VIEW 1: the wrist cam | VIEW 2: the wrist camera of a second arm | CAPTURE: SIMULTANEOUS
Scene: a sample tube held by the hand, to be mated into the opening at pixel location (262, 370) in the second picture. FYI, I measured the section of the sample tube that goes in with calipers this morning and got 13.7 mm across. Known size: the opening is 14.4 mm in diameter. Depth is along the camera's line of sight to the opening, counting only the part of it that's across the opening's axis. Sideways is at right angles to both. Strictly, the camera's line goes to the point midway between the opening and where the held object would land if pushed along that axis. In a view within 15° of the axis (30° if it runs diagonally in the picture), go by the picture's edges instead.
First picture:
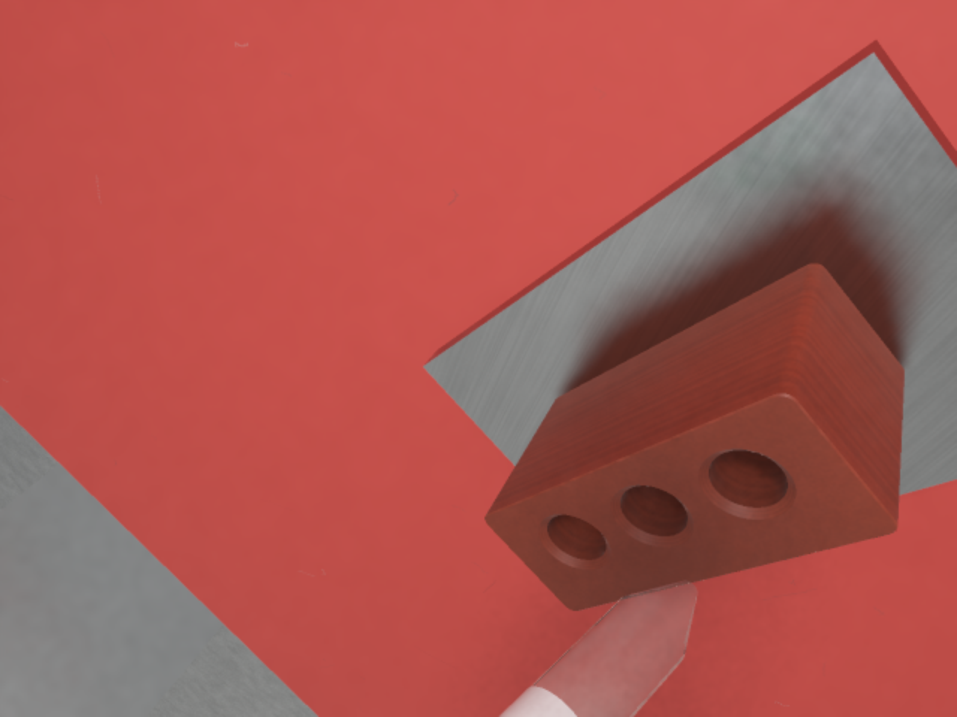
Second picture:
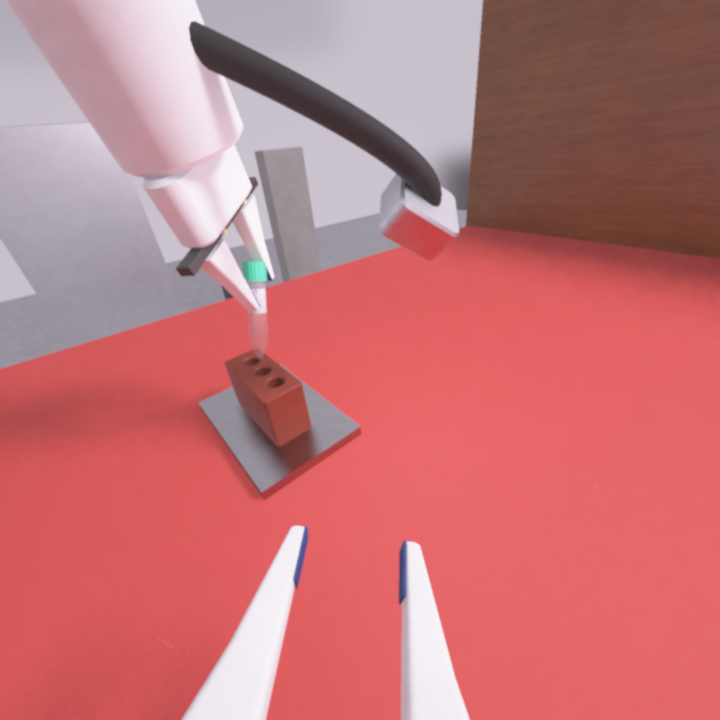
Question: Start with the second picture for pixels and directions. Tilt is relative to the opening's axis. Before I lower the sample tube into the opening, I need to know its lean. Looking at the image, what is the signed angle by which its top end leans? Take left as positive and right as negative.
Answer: -12°

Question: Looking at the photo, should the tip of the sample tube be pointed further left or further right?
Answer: It should be pointed further right.

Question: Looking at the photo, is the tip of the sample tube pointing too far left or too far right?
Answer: It's pointing too far left.

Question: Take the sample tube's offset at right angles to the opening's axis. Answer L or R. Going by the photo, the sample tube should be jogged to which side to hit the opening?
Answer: L

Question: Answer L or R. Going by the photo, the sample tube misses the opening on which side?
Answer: R

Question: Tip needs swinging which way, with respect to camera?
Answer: Away from the camera.

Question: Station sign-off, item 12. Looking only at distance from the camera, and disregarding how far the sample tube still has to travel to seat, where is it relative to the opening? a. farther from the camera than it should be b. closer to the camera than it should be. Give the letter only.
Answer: b

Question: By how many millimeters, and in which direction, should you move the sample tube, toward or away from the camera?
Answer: 14 mm away from the camera

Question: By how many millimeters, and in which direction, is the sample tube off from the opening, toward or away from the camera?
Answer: 14 mm toward the camera
